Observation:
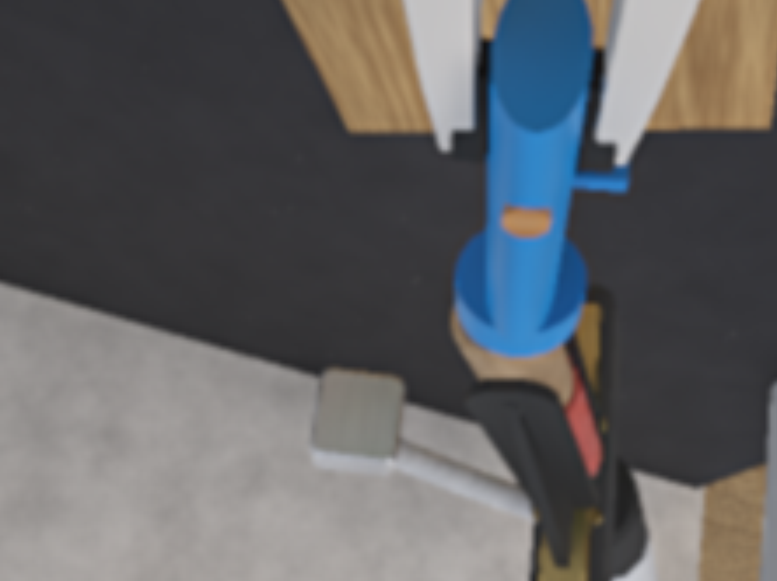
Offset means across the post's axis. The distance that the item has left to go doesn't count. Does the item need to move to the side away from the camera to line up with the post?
Yes
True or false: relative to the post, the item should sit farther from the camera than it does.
True
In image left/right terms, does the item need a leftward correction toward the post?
Yes
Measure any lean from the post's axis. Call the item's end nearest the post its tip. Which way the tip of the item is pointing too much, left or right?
It points too much to the left.
